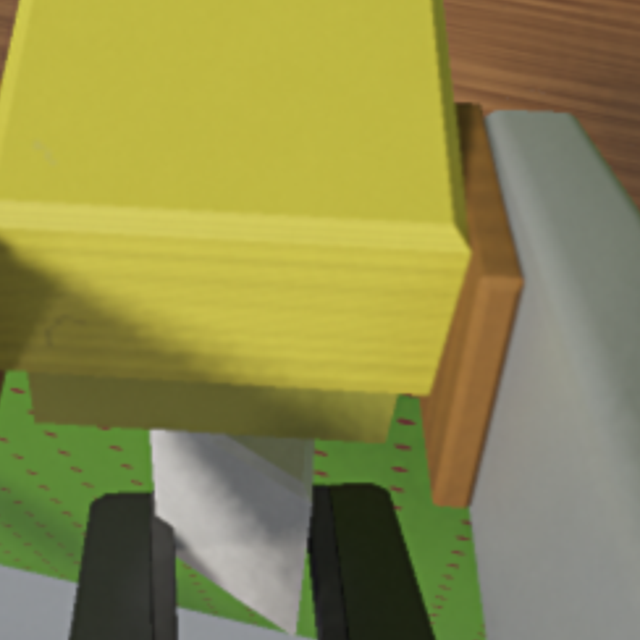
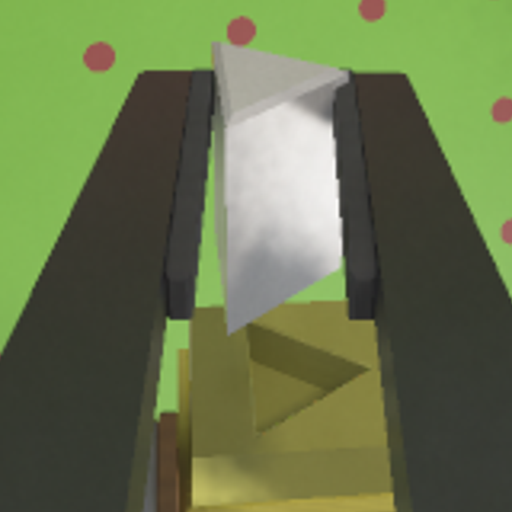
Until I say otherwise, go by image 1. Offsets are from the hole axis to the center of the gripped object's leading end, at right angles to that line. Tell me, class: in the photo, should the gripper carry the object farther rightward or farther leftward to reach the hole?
It should carry it farther leftward.
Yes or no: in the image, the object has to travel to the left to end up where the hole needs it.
Yes
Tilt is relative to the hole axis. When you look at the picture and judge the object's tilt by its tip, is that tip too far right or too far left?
The tip is too far left.
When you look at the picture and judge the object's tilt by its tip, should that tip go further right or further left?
The tip should go further right.
